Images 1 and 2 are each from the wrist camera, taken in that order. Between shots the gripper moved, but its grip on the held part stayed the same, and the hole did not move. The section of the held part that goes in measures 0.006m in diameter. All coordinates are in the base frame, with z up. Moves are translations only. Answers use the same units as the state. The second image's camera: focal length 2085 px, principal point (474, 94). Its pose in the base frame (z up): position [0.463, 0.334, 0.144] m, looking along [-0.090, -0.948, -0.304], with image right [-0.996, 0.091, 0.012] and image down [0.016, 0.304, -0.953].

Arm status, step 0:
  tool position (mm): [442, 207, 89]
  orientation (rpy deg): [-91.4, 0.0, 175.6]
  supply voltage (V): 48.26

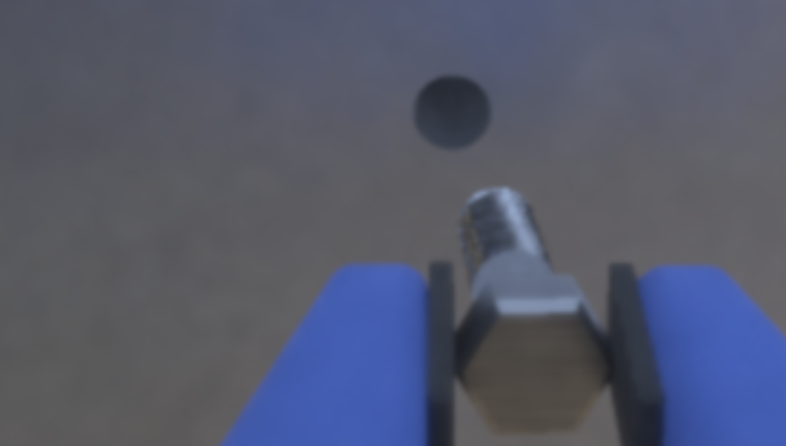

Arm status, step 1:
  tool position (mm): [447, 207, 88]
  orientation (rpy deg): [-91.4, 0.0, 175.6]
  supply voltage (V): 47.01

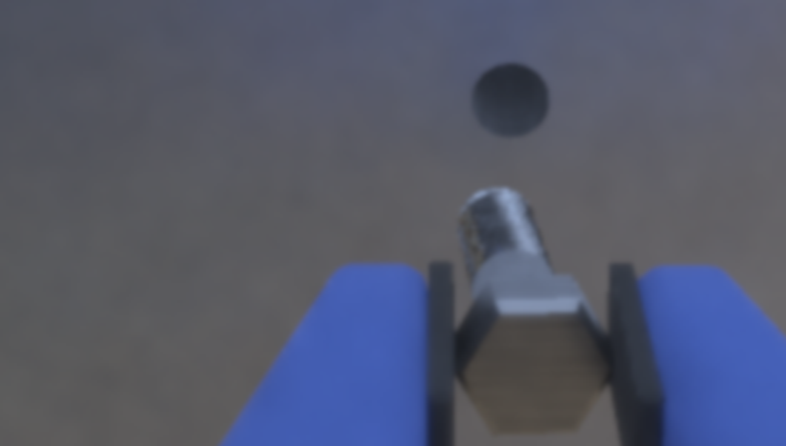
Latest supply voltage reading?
47.01 V

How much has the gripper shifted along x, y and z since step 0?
[5, 0, -1]

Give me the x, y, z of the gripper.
[447, 207, 88]
